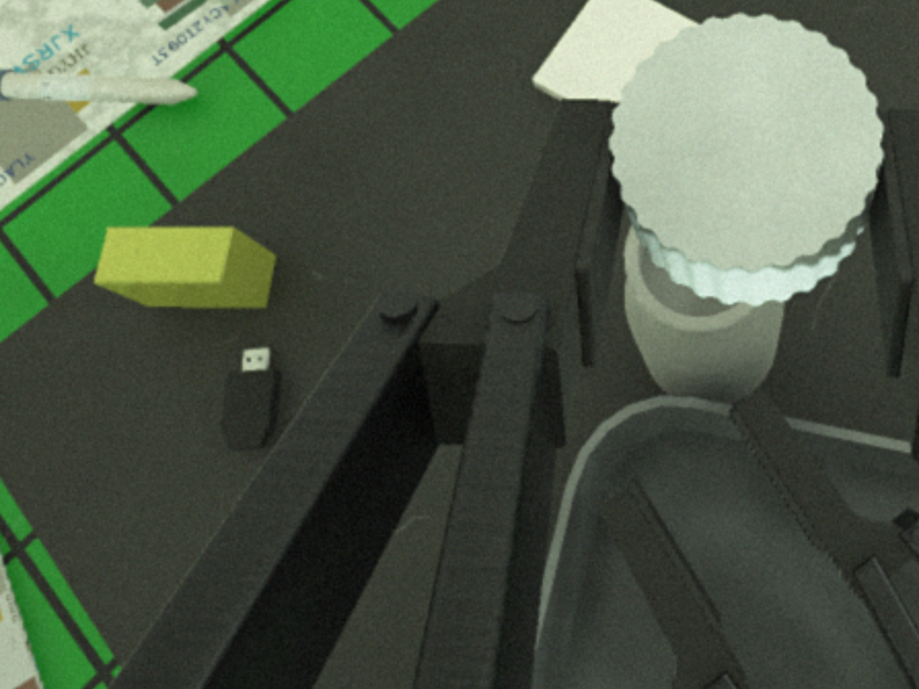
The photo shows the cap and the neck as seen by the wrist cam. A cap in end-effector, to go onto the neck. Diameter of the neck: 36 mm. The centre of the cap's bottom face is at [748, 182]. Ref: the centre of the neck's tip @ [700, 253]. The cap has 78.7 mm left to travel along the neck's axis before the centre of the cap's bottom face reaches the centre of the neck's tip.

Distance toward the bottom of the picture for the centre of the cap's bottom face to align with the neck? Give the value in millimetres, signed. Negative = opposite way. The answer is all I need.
-8
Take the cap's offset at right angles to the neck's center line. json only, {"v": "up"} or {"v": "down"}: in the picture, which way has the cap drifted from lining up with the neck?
{"v": "down"}
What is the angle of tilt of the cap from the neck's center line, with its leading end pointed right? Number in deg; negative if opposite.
2
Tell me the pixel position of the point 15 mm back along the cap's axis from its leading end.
[746, 150]
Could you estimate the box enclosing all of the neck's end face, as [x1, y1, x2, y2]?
[627, 183, 772, 327]
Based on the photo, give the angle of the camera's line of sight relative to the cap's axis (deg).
19
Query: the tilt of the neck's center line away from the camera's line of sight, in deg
14
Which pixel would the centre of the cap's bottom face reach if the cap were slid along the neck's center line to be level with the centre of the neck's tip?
[744, 286]
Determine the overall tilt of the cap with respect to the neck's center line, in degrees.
2
